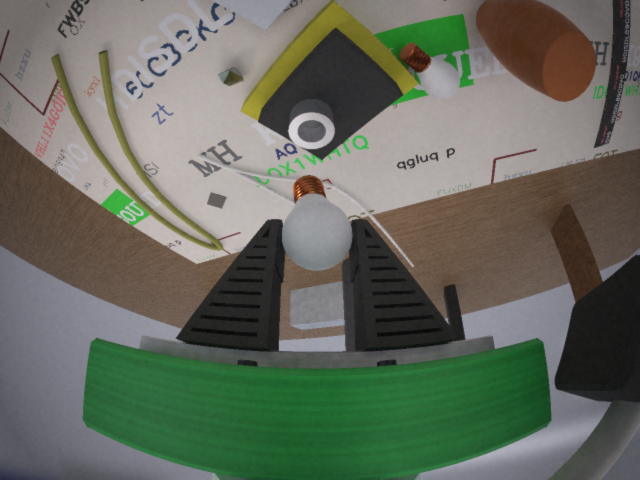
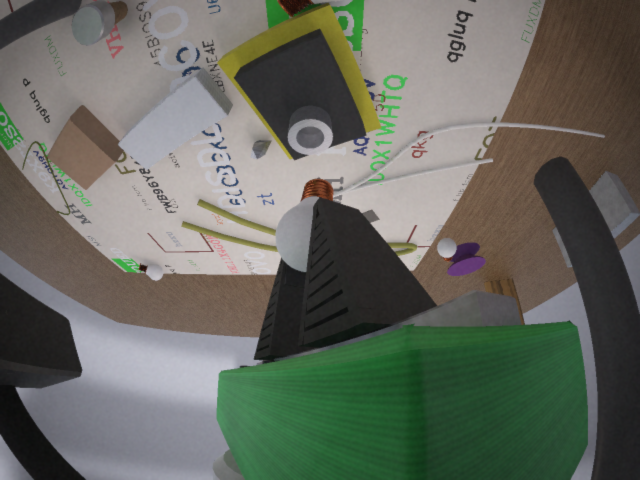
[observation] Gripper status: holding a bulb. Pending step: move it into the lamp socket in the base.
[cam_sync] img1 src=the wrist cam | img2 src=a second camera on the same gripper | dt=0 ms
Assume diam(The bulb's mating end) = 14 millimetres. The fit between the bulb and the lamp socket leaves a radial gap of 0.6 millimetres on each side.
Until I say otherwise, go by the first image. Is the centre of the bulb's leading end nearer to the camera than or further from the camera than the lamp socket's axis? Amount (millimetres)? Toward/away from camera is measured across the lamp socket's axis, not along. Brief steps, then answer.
The first image: leading end at (307, 187), lamp socket at (311, 131)
The second image: leading end at (318, 190), lamp socket at (310, 137)
Let g be the gap along the axis, d the offset away from the first image's camera, and s the offset to the right in the first image
s ≈ -1.6 mm
In the first image it looks 24.9 mm out along the axis: 0.58 g + 0.82 d + 0.01 s = 24.9
In the second image it looks 4.0 mm across the axis (right is positive): 0.91 d + 0.42 s = 4.0
Solving: g = 35.7 mm, d = 5.1 mm
=> 5.1 mm further
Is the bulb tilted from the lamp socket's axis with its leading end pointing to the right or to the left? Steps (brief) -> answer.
Leading end at (307, 187)
30 mm back along its center line: (317, 235)
If it were straight, that would be at (307, 245)
The difference has a component of 9.5 px to the right
At about 2.67 px/mm, that's 9.5 / 2.67 = 3.6 mm
Its rear end leans asin(3.6 / 30) = 7° that way, so its leading end points to the left
=> left
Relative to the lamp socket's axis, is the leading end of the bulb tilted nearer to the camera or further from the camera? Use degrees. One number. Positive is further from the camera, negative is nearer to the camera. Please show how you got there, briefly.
If it were straight, the bulb would be seen about 48° from end-on
It's seen about 36° from end-on
Its rear end leans 48 - 36 = 12° nearer to the camera, so its leading end points further from the camera
=> +12
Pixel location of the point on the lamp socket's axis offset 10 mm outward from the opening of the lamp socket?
(311, 142)
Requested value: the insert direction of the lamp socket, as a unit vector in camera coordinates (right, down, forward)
[-0.01, -0.86, 0.51]
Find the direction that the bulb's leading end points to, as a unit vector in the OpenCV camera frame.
[-0.14, -0.74, 0.66]
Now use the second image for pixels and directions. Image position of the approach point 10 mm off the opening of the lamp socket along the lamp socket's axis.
(310, 149)
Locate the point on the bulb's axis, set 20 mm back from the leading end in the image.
(313, 219)
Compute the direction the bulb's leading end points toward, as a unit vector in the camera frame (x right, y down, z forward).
[0.11, -0.73, 0.68]
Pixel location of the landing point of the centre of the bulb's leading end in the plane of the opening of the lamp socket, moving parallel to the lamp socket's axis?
(317, 143)
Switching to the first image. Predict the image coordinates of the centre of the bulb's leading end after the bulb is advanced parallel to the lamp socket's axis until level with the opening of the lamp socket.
(308, 139)
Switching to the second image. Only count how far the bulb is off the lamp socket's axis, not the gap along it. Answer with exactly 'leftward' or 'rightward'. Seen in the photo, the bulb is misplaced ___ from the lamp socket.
rightward
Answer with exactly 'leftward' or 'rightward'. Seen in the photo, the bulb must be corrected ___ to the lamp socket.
leftward
